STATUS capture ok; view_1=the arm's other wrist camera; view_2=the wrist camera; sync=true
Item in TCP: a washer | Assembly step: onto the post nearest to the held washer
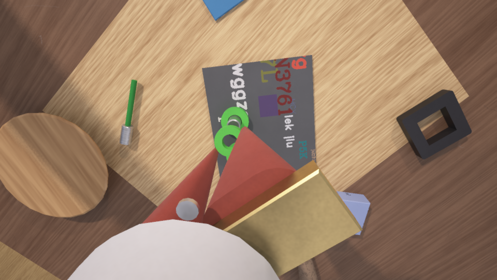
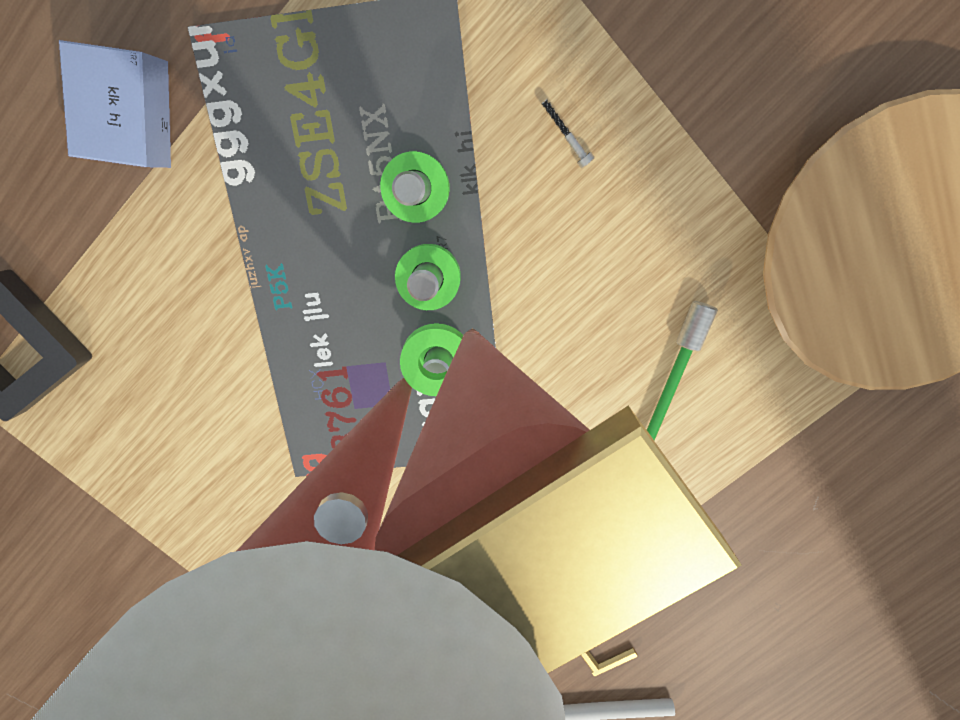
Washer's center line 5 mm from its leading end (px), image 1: (230, 141)
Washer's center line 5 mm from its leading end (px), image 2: (436, 362)
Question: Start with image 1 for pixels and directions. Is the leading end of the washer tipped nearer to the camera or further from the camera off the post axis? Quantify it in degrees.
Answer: 1.8 deg further
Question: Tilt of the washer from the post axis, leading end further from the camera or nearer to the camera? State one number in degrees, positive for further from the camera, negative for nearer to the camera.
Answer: 1.8
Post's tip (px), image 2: (435, 374)
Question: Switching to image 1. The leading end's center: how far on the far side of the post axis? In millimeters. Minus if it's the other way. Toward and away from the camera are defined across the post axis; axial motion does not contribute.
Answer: 8.6
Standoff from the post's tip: 7.2 mm
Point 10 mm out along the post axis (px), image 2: (432, 384)
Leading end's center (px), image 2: (437, 356)
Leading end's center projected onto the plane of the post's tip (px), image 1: (231, 137)
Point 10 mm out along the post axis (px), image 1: (232, 129)
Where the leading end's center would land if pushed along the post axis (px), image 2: (439, 350)
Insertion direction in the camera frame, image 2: [0.02, -0.31, 0.95]
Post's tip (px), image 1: (233, 126)
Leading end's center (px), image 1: (230, 139)
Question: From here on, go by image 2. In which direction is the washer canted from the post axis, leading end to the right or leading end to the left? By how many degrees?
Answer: 2.7 deg left
